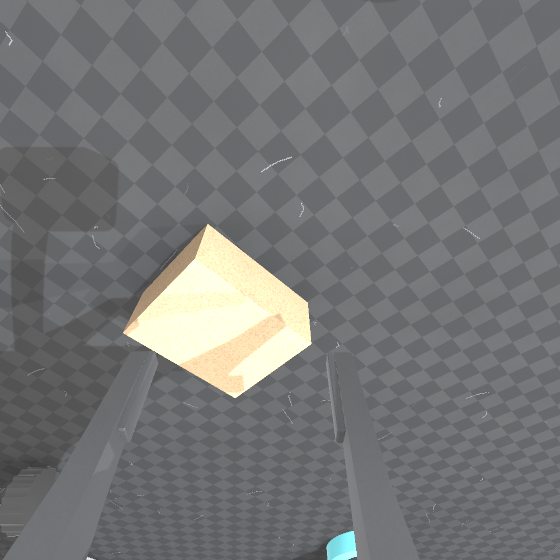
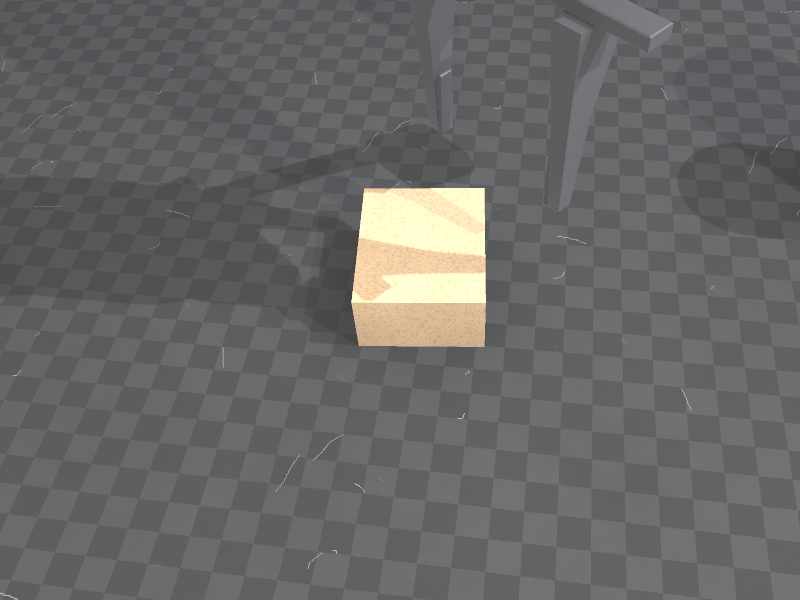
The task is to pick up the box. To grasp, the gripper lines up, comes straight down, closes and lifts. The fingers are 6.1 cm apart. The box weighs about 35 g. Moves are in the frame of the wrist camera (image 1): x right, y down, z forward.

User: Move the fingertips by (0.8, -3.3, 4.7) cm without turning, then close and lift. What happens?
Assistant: A finger hits the box on the way in.

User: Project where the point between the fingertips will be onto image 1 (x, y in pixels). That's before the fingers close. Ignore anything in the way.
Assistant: (267, 269)
